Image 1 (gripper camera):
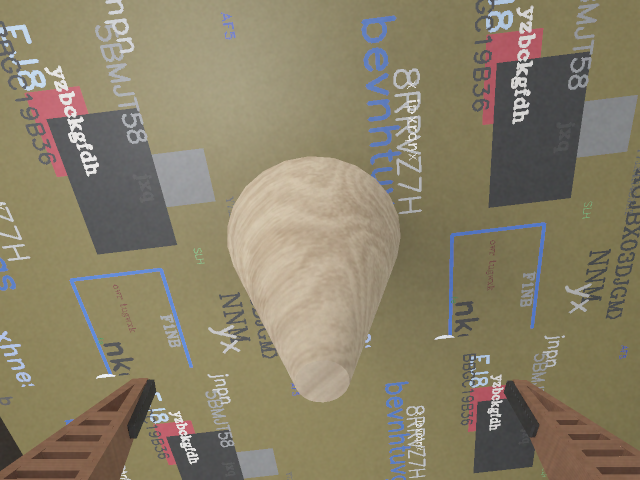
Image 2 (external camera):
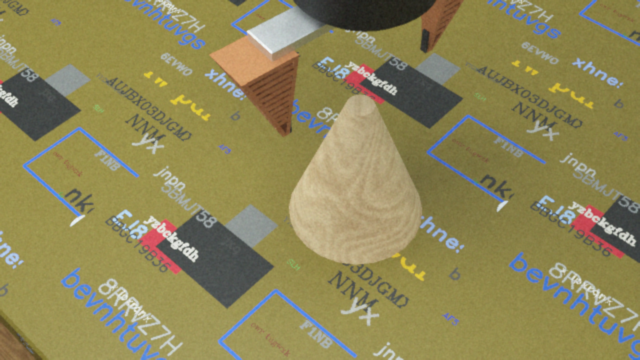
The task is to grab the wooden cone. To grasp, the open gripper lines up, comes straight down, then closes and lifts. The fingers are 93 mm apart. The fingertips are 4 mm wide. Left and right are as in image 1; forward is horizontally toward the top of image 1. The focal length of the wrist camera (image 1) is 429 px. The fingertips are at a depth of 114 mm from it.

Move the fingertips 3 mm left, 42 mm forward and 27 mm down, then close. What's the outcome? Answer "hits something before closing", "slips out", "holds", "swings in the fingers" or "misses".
misses

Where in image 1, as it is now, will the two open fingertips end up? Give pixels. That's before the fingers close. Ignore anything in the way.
[151, 197] and [482, 205]

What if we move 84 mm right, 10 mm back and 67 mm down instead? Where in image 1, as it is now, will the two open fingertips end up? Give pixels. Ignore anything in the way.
[413, 280] and [627, 283]

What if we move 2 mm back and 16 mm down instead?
[173, 352] and [481, 354]

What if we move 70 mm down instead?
[209, 260] and [433, 264]

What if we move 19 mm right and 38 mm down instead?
[245, 302] and [510, 306]

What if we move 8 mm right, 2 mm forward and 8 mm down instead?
[191, 357] and [519, 359]

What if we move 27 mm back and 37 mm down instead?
[199, 367] and [449, 368]

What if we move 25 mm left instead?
[58, 387] and [413, 388]
